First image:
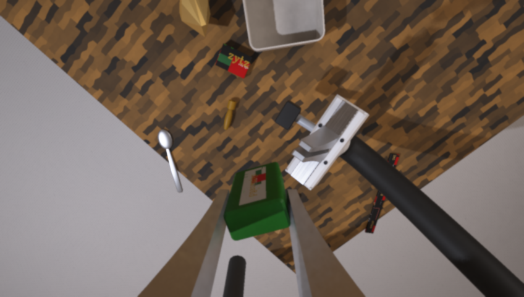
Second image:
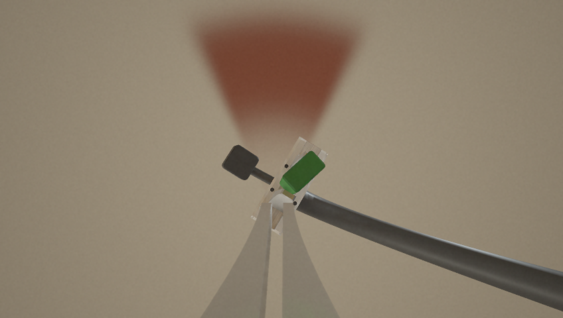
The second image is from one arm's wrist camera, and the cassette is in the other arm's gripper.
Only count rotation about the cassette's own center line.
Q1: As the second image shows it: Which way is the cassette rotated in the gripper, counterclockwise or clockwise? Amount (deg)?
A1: Clockwise, 17°

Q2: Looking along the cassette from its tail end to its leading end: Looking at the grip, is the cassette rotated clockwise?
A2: No

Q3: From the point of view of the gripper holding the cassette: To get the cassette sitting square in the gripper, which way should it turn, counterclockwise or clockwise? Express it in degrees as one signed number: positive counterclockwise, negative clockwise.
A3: -17
